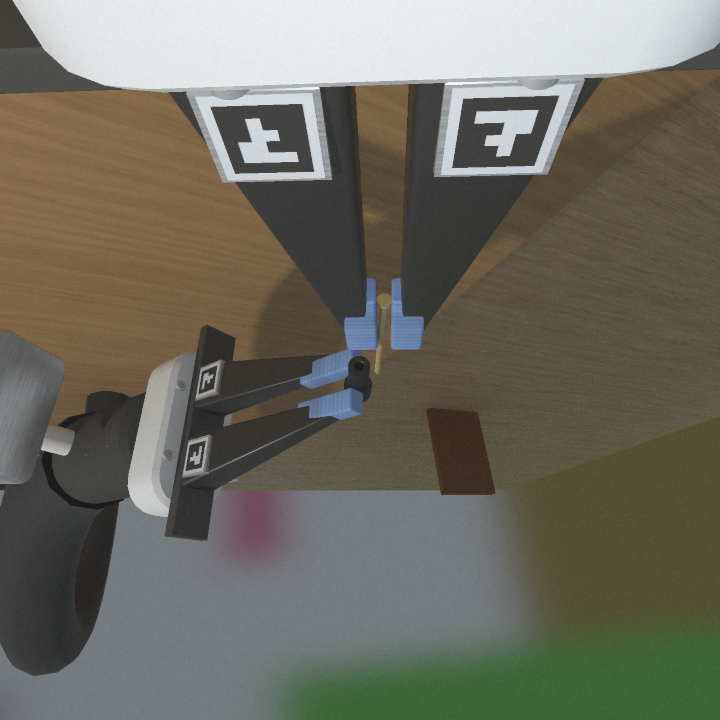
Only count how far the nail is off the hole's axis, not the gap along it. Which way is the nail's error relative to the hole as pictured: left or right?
Right

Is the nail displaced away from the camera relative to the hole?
No

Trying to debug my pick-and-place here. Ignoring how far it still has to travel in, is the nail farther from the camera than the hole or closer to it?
Closer

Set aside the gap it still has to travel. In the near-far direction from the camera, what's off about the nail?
It's too near the camera.
